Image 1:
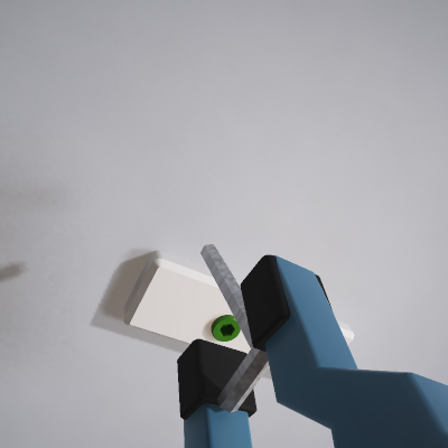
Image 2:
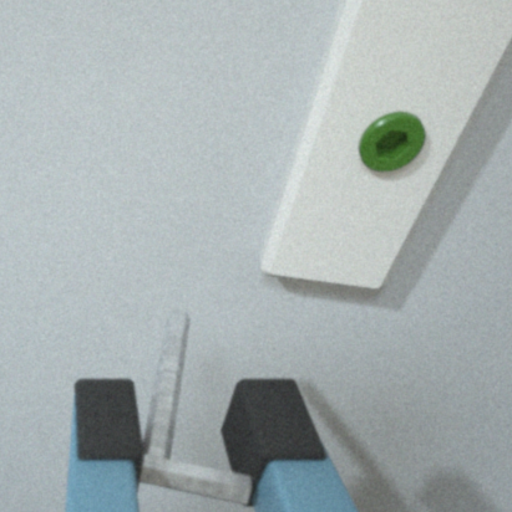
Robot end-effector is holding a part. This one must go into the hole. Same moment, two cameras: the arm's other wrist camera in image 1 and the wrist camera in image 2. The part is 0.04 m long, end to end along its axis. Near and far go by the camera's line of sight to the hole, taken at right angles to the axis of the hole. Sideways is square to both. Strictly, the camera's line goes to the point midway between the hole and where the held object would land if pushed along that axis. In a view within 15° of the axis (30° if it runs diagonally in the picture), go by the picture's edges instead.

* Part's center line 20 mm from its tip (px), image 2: [167, 387]
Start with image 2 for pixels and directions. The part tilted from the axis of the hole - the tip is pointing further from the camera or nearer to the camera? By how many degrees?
3 deg further
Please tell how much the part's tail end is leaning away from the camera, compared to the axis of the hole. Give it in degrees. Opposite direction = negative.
-3
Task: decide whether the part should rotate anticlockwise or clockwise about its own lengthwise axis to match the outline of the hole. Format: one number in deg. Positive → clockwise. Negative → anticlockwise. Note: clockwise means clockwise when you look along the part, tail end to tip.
0
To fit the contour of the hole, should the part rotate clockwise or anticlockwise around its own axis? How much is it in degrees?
0 deg
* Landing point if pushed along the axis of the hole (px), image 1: [193, 219]
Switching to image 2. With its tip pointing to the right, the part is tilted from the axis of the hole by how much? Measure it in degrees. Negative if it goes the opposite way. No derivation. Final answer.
0
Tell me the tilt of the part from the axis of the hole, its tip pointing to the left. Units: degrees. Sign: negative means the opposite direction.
0
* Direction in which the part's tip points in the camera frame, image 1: [-0.14, -0.54, 0.83]
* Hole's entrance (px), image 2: [392, 145]
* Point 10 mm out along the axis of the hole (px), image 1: [234, 349]
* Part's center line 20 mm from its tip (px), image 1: [234, 295]
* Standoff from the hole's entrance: 19.9 mm
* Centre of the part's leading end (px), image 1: [208, 251]
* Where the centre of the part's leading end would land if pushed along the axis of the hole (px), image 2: [187, 259]
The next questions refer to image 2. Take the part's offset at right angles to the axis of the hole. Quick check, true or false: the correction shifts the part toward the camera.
True
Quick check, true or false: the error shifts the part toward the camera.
False
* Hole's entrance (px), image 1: [226, 330]
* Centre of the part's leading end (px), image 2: [179, 317]
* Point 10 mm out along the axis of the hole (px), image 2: [402, 172]
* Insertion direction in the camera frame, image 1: [-0.08, -0.54, 0.84]
